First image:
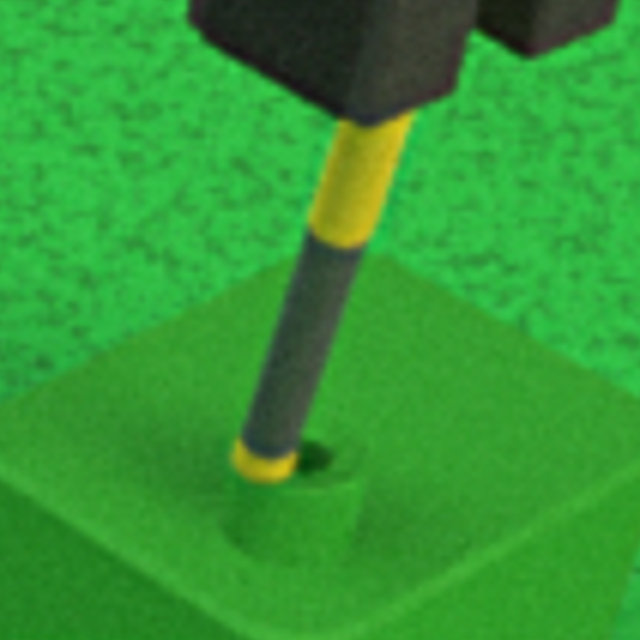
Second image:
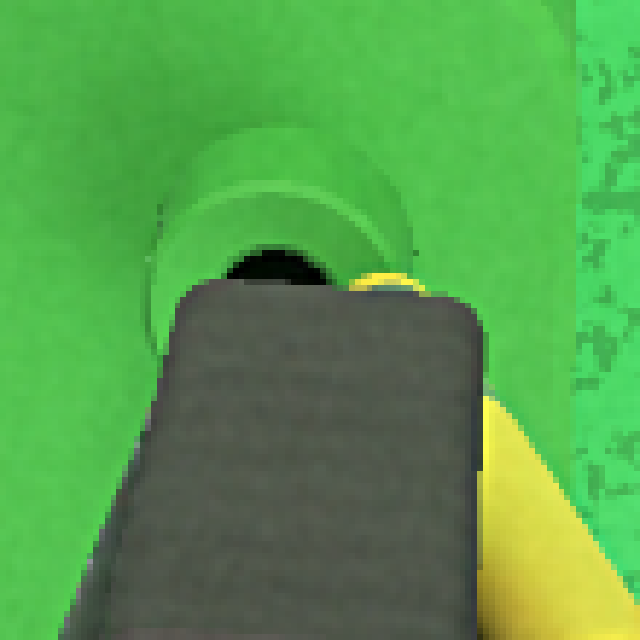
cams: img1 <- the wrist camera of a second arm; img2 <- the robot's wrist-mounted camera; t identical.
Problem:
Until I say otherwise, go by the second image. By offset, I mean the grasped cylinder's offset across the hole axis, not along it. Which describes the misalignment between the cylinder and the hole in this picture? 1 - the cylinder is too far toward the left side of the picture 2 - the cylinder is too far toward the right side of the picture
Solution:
2
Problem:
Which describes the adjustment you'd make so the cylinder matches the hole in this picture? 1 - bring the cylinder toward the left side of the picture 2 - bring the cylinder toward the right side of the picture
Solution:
1
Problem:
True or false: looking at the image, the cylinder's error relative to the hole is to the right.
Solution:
True
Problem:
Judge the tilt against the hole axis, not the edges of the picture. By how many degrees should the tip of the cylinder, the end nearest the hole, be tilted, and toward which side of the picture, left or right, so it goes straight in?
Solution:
6° to the right
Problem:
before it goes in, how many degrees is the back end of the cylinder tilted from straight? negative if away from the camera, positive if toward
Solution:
+12°
